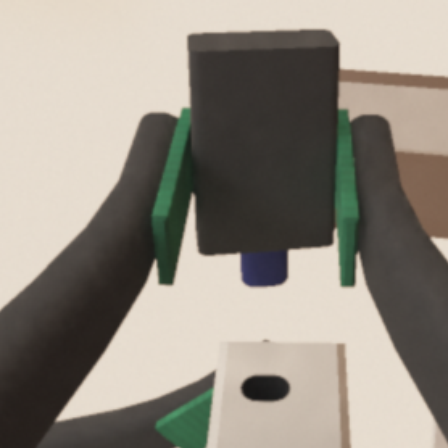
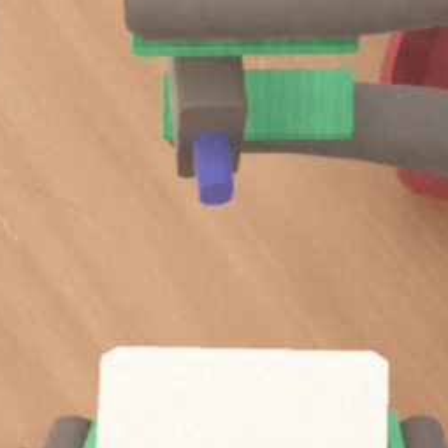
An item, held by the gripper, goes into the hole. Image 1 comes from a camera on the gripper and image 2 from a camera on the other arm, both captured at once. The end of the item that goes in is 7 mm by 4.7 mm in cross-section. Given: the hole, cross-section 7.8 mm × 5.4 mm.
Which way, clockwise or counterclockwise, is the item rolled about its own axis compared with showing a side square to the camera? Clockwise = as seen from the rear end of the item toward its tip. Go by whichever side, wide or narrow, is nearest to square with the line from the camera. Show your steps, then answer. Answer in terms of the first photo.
Across its tip, its midline runs from [241, 281] to [288, 277]
Square to the camera, that would run from [240, 279] to [288, 278]
So it's rolled about 7° counterclockwise
Answer: Counterclockwise

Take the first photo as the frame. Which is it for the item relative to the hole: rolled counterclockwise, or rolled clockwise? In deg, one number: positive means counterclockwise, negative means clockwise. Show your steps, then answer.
Across its tip, its midline runs from [241, 281] to [288, 277]
Matched to the hole, that would run from [240, 278] to [288, 279]
So it's rolled about 10° counterclockwise
Answer: 10

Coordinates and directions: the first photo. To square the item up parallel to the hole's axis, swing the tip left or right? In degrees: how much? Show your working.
Tip at [264, 279]
30 mm back along its center line: [263, 83]
If it were straight, that would be at [263, 96]
The difference has a component of 0.0 px right
At about 7.73 px/mm, that's 0.0 / 7.73 = 0.0 mm
Its rear end leans asin(0.0 / 30) = 0° that way
Answer: 0°

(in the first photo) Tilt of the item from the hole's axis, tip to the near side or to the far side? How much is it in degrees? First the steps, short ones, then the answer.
If it were straight, the item would be seen about 50° from end-on
It's seen about 58° from end-on
Its rear end leans 58 - 50 = 8° to the far side, so its tip points to the near side
Answer: Near side, 8°

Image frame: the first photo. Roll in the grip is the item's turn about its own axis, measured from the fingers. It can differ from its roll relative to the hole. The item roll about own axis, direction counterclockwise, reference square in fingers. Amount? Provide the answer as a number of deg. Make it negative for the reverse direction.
10

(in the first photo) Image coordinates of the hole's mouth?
[265, 387]

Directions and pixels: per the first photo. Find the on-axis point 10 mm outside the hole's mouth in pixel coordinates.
[265, 342]

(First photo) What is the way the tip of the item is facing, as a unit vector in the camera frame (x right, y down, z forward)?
[-0.01, 0.92, 0.40]

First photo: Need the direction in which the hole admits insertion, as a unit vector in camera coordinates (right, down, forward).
[-0.02, 0.85, 0.53]

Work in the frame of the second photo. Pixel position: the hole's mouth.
[209, 362]

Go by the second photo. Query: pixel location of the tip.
[216, 194]

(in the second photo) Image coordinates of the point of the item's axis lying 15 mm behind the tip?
[204, 87]

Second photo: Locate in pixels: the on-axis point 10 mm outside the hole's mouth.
[212, 287]

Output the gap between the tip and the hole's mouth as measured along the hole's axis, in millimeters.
22.5 mm

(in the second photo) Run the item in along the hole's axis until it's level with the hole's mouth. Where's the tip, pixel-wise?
[209, 362]

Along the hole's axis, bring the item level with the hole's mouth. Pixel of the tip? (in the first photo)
[265, 388]
